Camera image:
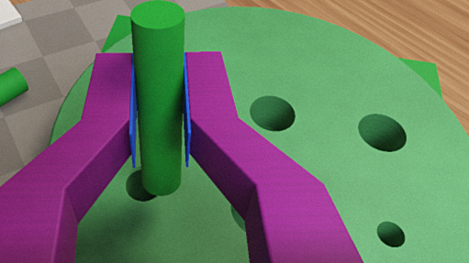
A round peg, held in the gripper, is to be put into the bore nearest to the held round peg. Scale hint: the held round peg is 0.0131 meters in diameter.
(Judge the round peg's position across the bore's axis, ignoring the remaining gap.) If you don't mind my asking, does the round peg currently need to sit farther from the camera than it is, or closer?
farther
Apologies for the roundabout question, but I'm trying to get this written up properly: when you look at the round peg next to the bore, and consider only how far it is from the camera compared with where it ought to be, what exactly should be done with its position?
Move it farther from the camera
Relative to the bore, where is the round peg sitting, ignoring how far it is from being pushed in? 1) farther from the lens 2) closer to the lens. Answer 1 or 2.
2
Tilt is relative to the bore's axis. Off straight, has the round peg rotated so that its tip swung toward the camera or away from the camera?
Toward the camera
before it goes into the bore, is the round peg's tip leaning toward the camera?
yes
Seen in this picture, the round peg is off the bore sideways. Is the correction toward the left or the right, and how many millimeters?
Toward the left, 6.4 mm
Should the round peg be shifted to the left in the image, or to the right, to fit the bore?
It should be shifted to the left.
